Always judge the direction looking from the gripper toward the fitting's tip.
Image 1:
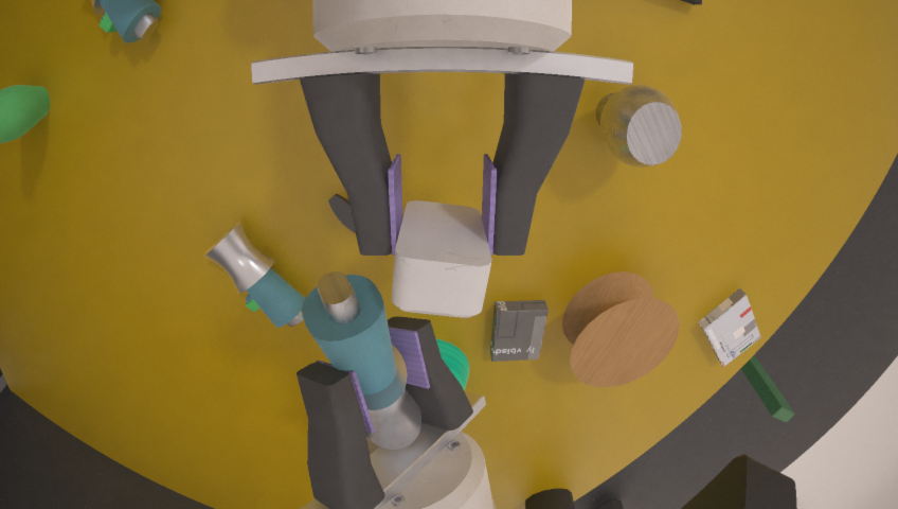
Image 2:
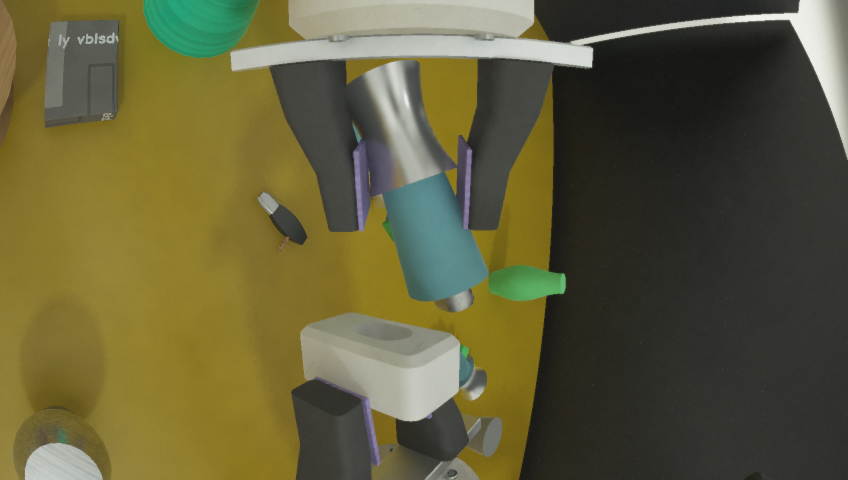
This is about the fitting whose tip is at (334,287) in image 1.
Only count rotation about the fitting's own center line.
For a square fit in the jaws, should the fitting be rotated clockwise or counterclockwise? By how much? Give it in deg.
Clockwise, 26°
